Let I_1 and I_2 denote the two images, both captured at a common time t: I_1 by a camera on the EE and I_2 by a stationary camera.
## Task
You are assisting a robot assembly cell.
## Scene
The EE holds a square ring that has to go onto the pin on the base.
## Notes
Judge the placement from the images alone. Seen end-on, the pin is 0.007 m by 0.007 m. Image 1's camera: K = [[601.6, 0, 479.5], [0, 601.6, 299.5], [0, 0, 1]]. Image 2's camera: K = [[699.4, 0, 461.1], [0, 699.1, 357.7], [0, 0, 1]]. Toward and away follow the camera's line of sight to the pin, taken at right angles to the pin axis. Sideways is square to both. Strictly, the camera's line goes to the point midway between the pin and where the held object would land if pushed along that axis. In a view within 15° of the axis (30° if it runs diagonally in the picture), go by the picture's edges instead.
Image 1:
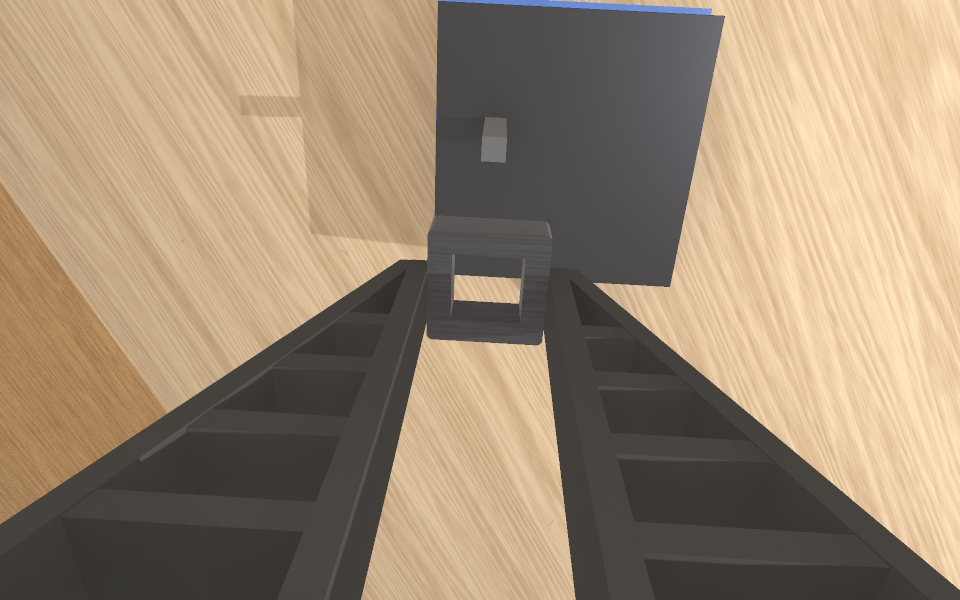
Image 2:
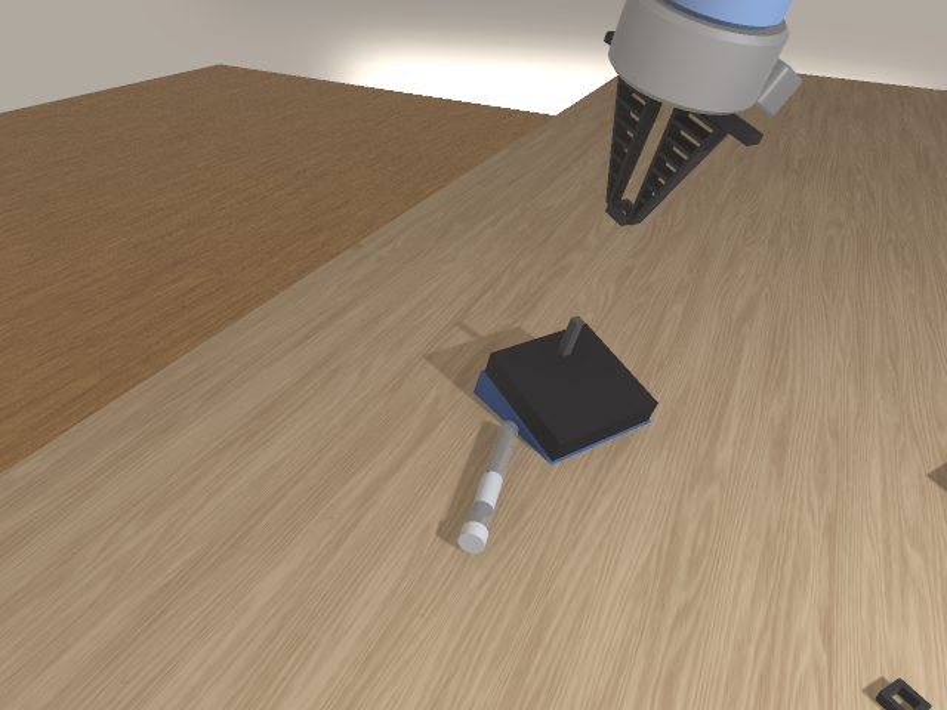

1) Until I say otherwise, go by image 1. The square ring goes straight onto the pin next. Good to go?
Yes. It's lined up and straight, so push it straight on.
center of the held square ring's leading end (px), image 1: (488, 271)
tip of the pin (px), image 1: (493, 149)
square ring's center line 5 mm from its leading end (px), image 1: (487, 285)
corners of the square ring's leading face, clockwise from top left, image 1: (432, 214), (549, 221), (539, 324), (431, 318)
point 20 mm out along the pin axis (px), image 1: (492, 166)
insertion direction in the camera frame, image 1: [0.03, -0.43, 0.90]
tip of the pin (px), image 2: (577, 319)
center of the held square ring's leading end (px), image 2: (622, 216)
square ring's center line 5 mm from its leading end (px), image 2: (625, 210)
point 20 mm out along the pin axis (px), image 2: (586, 299)
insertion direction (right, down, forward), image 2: [-0.19, 0.68, 0.71]
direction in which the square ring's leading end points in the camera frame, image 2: [-0.19, 0.68, 0.71]
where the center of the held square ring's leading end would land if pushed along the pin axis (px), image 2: (578, 319)
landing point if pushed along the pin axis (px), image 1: (494, 146)

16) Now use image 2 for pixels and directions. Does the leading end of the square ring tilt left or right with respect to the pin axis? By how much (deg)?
0 degrees
